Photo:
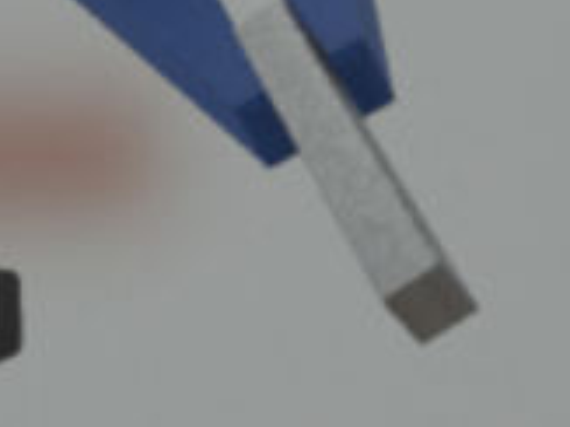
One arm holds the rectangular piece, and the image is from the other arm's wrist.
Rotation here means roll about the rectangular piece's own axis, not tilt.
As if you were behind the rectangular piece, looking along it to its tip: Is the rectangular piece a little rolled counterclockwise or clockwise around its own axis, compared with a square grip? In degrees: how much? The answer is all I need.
clockwise, 8 degrees
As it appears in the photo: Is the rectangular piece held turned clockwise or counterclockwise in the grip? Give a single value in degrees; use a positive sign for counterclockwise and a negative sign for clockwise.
8
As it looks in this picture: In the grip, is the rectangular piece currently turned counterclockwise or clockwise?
counterclockwise
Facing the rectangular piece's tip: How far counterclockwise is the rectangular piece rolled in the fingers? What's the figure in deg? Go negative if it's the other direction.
8
